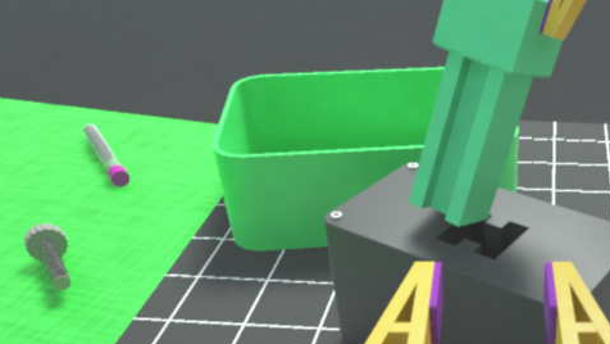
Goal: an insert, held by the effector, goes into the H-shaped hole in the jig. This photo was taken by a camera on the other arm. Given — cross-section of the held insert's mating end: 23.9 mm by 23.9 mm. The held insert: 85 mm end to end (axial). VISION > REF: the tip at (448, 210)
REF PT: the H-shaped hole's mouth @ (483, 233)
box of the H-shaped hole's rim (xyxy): [438, 210, 527, 257]
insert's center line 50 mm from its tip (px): (485, 86)
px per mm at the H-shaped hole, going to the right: 2.5
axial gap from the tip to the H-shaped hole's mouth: 5.8 mm
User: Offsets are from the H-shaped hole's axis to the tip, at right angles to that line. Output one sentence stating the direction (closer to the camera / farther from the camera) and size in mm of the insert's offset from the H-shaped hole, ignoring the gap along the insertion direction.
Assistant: The insert is 7.7 mm farther from the camera.
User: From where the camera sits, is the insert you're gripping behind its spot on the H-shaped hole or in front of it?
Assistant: Behind
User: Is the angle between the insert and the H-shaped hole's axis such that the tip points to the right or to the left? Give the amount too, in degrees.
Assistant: left, 17 degrees
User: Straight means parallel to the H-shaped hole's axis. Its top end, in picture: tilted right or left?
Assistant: right
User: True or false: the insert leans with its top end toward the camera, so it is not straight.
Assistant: False
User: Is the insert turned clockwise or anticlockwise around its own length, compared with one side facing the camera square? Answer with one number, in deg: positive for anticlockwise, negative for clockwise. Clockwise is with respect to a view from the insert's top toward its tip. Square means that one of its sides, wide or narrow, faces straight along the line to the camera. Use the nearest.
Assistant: -27
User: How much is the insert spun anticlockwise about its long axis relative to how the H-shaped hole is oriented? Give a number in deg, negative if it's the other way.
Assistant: 1
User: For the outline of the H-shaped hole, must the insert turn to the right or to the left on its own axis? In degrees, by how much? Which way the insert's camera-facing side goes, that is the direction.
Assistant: left, 1 degree
